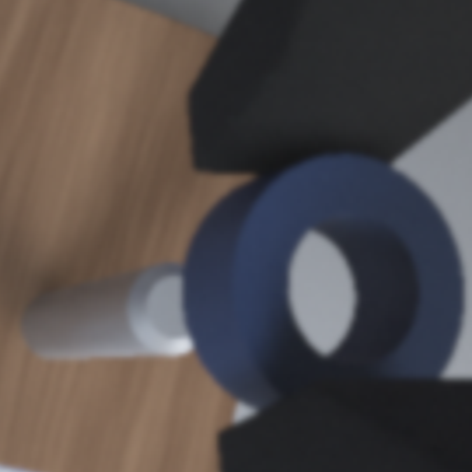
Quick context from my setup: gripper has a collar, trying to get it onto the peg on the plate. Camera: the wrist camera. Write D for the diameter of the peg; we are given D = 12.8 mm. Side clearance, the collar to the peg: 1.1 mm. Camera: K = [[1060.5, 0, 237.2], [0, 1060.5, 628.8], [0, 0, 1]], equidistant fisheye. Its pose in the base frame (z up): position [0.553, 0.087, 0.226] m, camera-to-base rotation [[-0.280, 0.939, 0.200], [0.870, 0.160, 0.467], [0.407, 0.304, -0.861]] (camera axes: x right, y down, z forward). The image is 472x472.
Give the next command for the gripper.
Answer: It's lined up and straight, so slide it straight on.
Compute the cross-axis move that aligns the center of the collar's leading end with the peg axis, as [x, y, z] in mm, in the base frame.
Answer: [-0.1, -0.2, 0.0]
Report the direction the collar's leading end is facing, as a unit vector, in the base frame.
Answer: [0.09, -0.01, -1.00]
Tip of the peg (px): [177, 307]
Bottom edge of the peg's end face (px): [181, 339]
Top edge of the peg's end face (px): [173, 275]
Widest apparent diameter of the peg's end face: 64 px
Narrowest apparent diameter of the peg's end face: 60 px
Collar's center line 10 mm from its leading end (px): [344, 290]
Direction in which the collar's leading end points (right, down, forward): [-0.44, -0.22, 0.87]
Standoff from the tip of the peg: 32.9 mm
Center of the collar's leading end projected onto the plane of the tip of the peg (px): [178, 309]
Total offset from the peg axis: 0.3 mm
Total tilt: 1°
